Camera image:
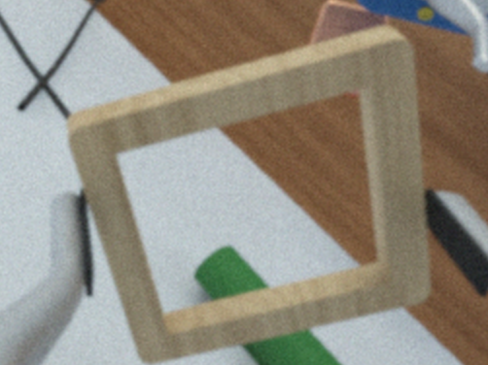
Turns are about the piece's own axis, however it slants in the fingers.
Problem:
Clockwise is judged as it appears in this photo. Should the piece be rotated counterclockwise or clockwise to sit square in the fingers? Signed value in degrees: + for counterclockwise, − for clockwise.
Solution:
-17
